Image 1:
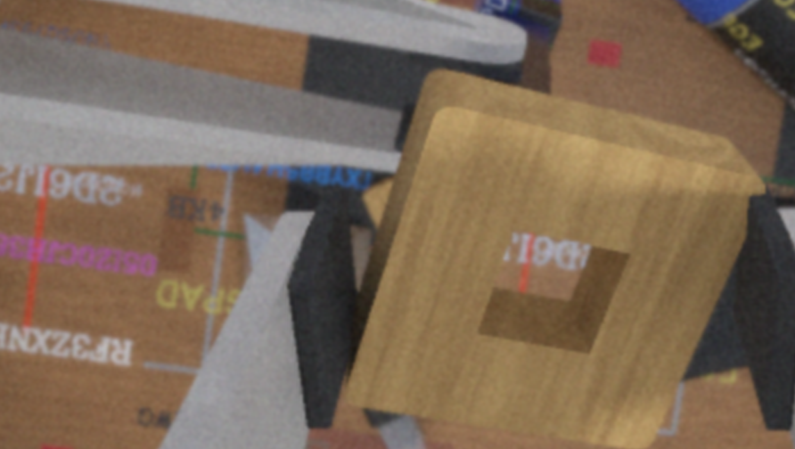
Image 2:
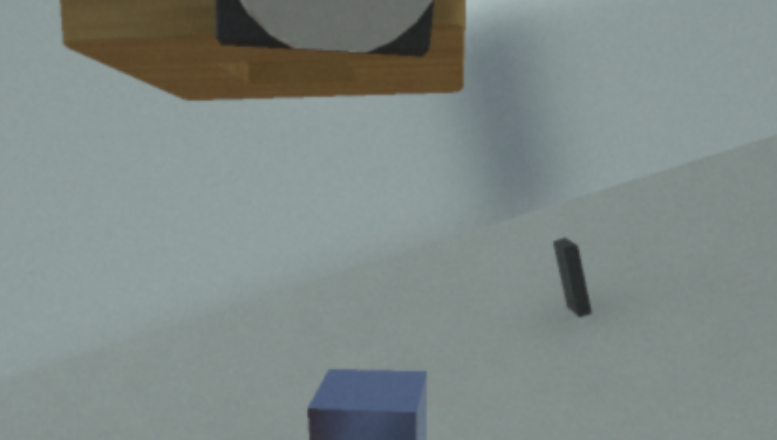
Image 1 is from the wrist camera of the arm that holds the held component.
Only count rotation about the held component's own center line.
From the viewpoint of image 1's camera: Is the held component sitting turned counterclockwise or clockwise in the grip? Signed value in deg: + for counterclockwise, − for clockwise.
-19.8
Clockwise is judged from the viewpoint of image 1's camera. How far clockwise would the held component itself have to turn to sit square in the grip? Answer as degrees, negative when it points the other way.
-19.8
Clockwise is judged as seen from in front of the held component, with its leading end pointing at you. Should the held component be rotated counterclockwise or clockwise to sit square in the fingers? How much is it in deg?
Clockwise, 19.8°
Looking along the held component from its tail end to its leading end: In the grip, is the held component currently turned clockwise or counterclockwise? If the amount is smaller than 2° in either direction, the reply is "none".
Clockwise
